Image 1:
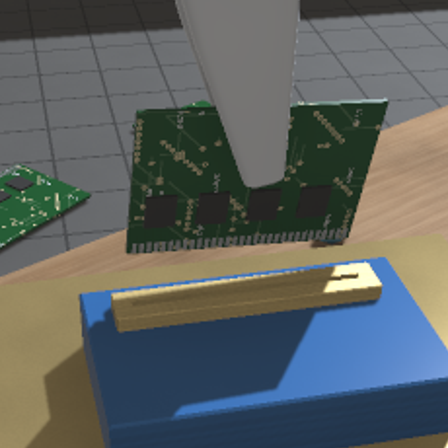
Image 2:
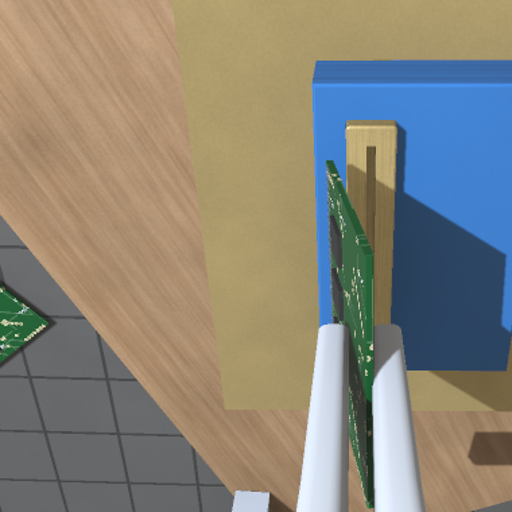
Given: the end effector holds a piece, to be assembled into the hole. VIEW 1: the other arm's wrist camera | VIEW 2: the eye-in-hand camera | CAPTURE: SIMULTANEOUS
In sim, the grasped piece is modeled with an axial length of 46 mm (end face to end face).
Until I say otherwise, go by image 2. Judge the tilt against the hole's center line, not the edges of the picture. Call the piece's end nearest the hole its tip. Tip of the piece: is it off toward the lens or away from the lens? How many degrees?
Away from the lens, 4°
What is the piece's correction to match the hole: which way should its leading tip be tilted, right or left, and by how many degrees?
Right, 11 degrees
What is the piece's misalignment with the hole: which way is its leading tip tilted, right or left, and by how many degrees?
Left, 11 degrees
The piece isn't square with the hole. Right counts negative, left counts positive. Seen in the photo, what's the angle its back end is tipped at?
-11°
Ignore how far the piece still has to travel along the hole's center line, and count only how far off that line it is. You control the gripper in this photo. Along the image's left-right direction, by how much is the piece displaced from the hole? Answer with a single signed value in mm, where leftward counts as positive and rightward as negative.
+9 mm
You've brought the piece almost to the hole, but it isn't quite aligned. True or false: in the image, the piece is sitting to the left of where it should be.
True
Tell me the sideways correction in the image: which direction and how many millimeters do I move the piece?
Right, 9 mm
